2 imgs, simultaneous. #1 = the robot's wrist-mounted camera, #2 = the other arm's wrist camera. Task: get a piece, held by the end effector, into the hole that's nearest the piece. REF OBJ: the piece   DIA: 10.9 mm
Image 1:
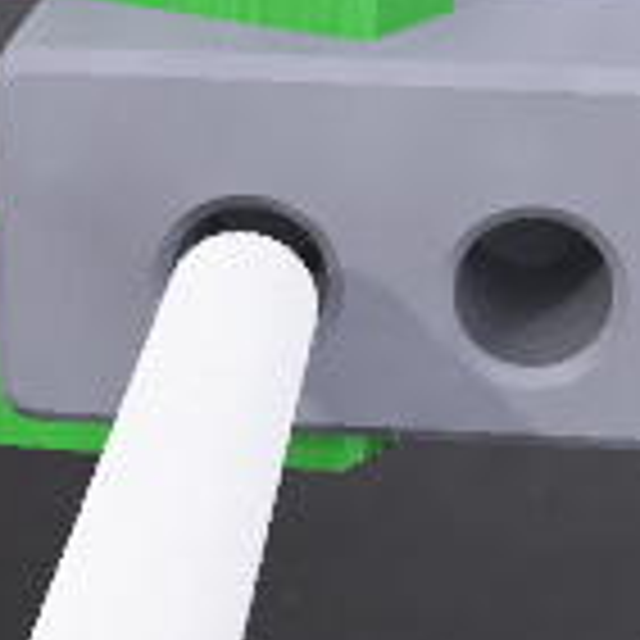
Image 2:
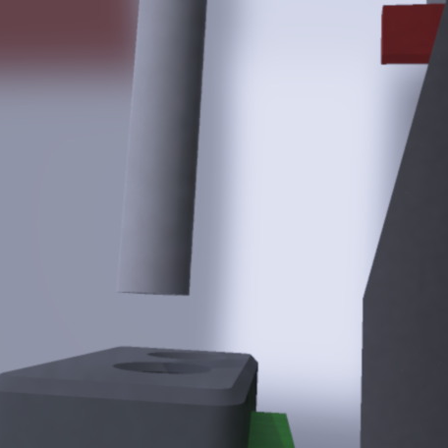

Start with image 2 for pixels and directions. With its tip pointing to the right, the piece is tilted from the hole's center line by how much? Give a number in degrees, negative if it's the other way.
0

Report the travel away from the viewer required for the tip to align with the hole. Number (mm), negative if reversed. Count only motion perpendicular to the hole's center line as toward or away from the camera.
-1.3

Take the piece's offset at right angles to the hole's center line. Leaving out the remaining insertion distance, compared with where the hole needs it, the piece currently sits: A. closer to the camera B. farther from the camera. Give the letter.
B
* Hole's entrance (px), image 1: (247, 286)
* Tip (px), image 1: (242, 303)
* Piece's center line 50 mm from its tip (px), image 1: (145, 617)
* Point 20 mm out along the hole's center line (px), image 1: (217, 384)
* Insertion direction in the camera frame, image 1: [0.08, -0.38, 0.92]
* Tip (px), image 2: (153, 293)
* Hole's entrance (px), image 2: (164, 367)
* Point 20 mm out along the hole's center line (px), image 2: (173, 231)
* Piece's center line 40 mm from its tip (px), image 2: (170, 43)
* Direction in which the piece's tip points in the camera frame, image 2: [-0.05, 0.99, -0.15]
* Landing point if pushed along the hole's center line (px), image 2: (147, 365)
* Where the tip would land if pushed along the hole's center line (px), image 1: (257, 255)

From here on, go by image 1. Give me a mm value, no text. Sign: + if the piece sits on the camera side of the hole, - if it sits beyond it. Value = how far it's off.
2.7
